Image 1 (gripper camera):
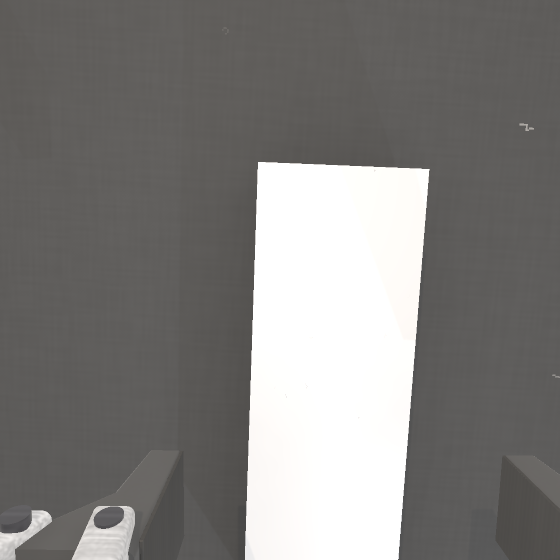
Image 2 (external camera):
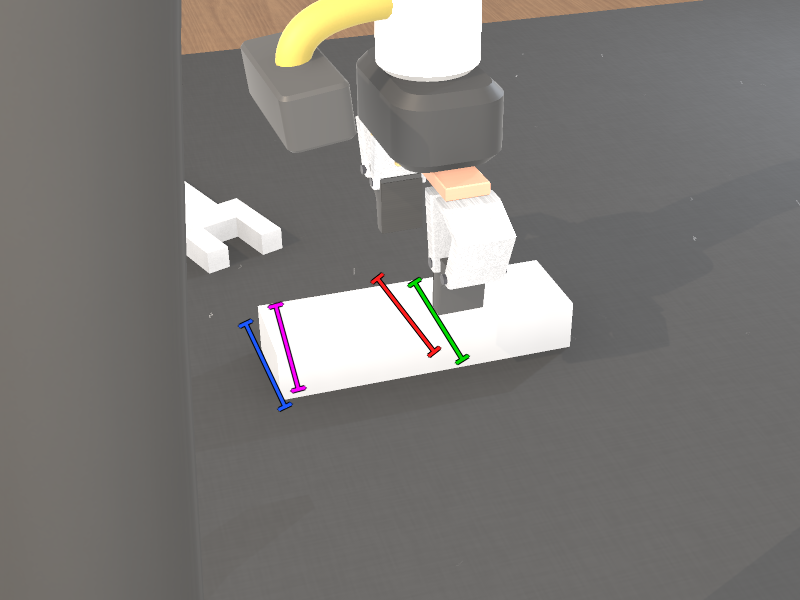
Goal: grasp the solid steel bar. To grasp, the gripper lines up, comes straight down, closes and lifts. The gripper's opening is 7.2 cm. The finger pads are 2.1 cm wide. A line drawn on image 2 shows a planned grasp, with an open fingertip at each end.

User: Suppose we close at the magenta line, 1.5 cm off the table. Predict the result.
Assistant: It swings in the fingers, since they grip too far from its center of mass.
